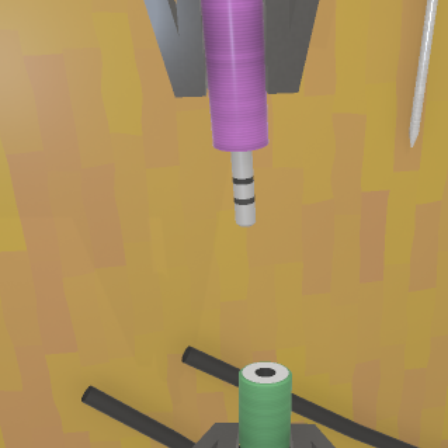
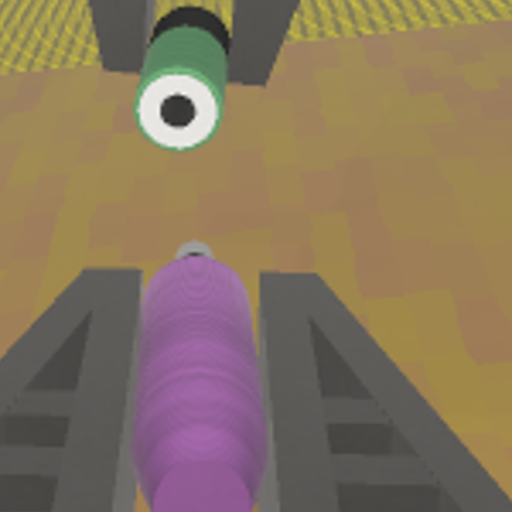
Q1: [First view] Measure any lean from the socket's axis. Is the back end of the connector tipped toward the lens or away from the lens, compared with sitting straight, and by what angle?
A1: Toward the lens, 9°

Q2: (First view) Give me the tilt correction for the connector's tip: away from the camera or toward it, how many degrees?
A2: Toward the camera, 9°

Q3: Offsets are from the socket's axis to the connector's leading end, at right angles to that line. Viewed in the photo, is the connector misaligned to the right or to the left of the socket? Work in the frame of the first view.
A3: Left

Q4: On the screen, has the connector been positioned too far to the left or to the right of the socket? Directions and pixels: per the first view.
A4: It has been positioned too far to the left.

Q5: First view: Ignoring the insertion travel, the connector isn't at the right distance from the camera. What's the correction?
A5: Bring it closer to the camera.

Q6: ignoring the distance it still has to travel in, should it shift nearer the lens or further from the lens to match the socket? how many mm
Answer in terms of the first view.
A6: nearer the lens, 4.1 mm

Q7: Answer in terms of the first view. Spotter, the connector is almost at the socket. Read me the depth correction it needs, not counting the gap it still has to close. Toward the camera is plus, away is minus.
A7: +4.1 mm

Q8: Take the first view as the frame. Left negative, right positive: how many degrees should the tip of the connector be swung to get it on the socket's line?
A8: -3°

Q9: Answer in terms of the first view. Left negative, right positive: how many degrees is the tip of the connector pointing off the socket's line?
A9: 3°
